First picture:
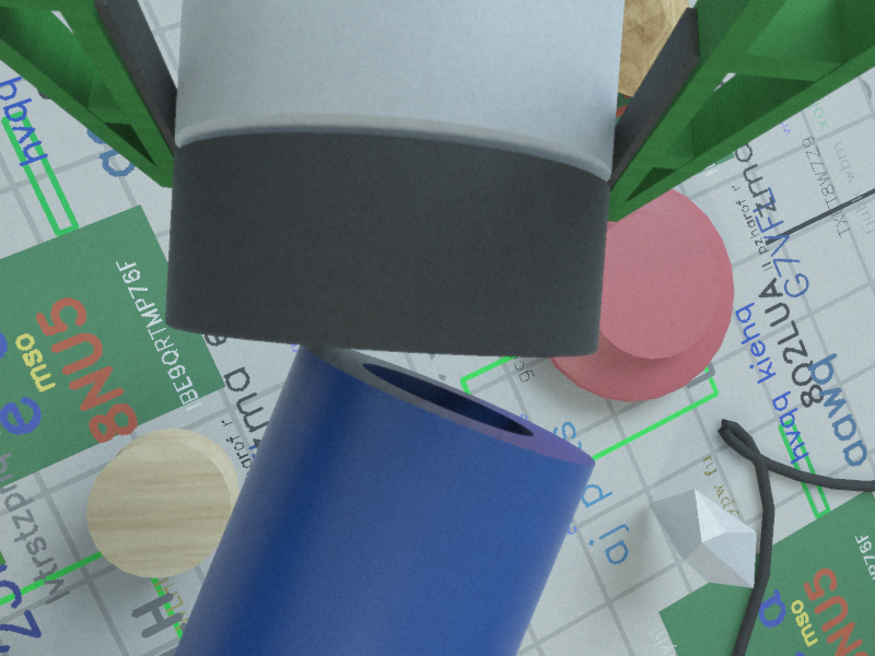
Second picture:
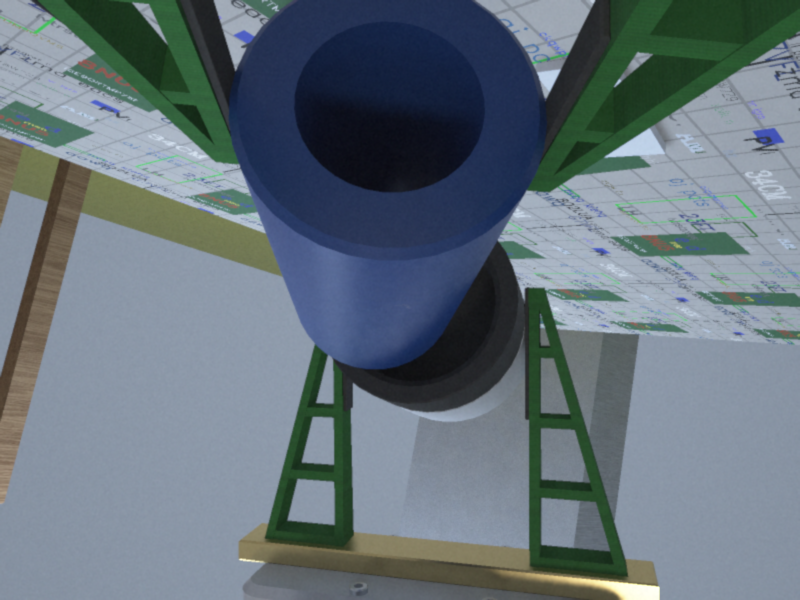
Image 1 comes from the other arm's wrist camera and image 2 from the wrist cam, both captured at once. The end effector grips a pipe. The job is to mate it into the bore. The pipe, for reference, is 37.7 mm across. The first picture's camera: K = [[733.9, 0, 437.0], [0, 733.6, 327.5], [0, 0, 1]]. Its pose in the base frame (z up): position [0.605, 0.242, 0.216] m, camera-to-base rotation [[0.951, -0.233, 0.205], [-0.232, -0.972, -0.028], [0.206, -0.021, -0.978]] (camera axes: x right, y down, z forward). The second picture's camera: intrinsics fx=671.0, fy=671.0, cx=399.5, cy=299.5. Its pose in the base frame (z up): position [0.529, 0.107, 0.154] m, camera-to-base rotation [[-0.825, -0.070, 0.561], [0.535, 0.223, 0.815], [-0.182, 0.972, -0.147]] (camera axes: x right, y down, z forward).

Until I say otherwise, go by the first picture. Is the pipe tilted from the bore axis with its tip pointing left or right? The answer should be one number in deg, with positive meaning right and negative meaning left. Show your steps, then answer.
Tip at [447, 398]
30 mm back along its center line: [354, 626]
If it were straight, that would be at [431, 642]
The difference has a component of 77.8 px left
At about 8.21 px/mm, that's 77.8 / 8.21 = 9.5 mm
Its tail end leans asin(9.5 / 30) = 18° that way, so its tip points right
Final answer: +18
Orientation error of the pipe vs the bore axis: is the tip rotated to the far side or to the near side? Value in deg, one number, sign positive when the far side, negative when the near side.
+1
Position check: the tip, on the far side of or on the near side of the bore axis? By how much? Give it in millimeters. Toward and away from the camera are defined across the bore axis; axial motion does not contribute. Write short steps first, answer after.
The first picture: tip at [447, 398], bore at [385, 336]
The second picture: tip at [374, 289], bore at [414, 300]
Let g be the gap along the axis, d the offset away from the first picture's camera, and s the offset to the right in the first picture
s ≈ 7.9 mm
In the first picture it looks 7.0 mm out along the axis: 1.0 g - 0.05 d = 7.0
In the second picture it looks 8.3 mm out along the axis: 0.35 g + 0.7 d + 0.62 s = 8.3
Solving: g = 7.1 mm, d = 1.3 mm
Final answer: far side, 1.3 mm
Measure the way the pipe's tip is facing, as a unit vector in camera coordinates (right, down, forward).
[0.38, -0.93, -0.01]
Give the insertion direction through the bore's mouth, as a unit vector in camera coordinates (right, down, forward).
[0.07, -1.00, -0.04]
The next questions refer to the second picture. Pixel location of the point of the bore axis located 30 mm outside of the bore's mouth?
[378, 261]
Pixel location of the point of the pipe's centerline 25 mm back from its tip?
[377, 256]
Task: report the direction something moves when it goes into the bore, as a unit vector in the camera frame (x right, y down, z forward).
[0.26, 0.26, 0.93]
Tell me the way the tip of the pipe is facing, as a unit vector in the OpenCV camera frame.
[-0.06, 0.25, 0.97]
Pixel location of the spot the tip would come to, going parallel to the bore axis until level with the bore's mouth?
[383, 297]
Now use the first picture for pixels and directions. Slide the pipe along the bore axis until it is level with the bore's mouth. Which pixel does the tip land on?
[451, 340]
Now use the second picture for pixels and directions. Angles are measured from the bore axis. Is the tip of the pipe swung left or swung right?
It's swung left.
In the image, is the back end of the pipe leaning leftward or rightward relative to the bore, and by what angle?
Rightward, 18°
